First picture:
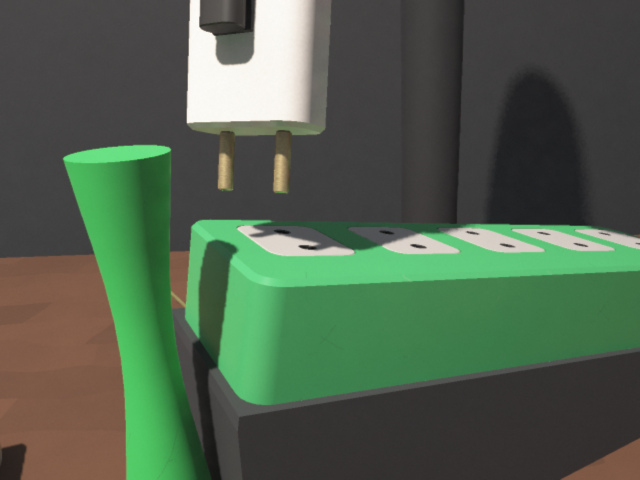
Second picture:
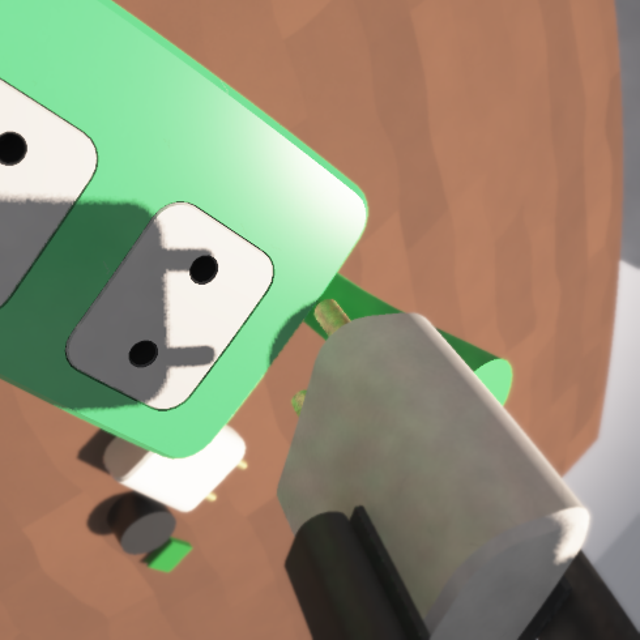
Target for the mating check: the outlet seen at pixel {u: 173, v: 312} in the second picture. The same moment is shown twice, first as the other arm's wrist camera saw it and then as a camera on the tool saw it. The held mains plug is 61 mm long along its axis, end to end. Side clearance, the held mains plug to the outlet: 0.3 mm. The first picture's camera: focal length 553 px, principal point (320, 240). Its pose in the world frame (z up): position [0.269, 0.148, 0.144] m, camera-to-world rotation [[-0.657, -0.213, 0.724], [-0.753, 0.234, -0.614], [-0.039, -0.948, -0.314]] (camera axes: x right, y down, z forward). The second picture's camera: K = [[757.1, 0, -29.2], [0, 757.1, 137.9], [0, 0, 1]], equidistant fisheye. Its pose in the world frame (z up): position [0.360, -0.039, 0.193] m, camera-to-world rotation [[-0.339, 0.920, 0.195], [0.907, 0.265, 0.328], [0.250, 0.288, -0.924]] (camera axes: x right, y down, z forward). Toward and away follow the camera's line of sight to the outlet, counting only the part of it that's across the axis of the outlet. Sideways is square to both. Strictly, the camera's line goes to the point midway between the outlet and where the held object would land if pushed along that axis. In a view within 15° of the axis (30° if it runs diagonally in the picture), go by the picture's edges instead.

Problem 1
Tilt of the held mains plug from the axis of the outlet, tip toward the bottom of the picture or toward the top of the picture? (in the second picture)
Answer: Up

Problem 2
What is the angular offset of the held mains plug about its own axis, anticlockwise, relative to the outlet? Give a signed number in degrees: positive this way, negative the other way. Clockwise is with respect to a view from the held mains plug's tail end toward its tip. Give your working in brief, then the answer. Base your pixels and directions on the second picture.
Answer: Across its tip, its midline runs from (302, 355) to (323, 353)
Matched to the outlet, that would run from (305, 350) to (320, 359)
So it's rolled about 33° anticlockwise
Answer: 33

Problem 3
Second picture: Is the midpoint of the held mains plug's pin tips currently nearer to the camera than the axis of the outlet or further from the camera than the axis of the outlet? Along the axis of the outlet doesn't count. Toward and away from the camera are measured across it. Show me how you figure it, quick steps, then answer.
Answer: The second picture: tip at (313, 354), outlet at (173, 312)
The first picture: tip at (252, 191), outlet at (294, 239)
Let g be the gap along the axis, d the offset away from the second picture's camera, and s the offset downward in the second picture
s ≈ -12.5 mm
In the second picture it looks 22.1 mm out along the axis: 0.53 g + 0.84 d + 0.07 s = 22.1
In the first picture it looks 11.9 mm out along the axis: 0.97 g - 0.06 d + 0.23 s = 11.9
Solving: g = 16.3 mm, d = 17.1 mm
Answer: Further
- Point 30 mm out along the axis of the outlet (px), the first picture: (305, 144)
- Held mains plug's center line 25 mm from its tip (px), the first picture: (256, 101)
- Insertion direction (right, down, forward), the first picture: [-0.12, 0.97, 0.23]
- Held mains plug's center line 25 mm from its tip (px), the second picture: (371, 448)
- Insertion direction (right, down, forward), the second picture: [-0.10, -0.20, 0.98]
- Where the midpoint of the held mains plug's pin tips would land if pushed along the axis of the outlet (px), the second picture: (272, 317)
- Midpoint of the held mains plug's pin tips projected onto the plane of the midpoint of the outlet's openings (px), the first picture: (247, 247)
